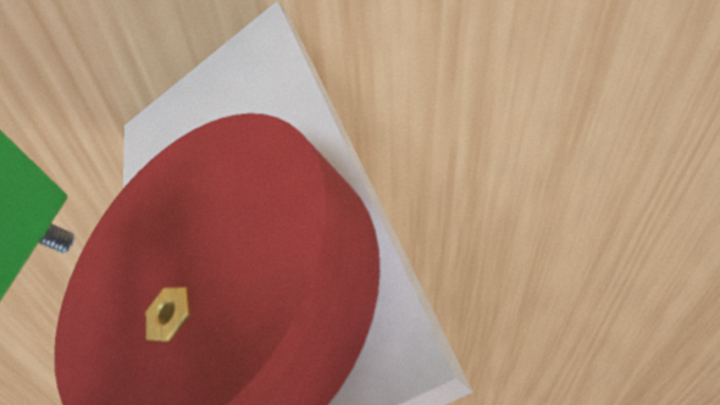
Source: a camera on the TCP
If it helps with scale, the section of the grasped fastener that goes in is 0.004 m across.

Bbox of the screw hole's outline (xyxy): [156, 301, 173, 323]
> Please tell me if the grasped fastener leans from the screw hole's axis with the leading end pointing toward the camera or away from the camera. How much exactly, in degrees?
Toward, 1 deg
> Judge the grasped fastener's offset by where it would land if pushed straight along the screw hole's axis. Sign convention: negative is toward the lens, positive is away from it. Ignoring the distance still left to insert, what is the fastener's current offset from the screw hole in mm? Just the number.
2.9
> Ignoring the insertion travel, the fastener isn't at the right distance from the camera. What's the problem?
It's too far from the camera.
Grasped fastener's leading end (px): [68, 243]
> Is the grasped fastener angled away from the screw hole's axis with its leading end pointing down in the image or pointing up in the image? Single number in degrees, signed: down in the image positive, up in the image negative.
-4
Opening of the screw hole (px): [164, 312]
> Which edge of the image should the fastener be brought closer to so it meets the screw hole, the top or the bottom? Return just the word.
bottom
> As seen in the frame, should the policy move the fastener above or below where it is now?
Below
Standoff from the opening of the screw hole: 22.6 mm
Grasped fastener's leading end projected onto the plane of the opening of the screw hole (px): [163, 295]
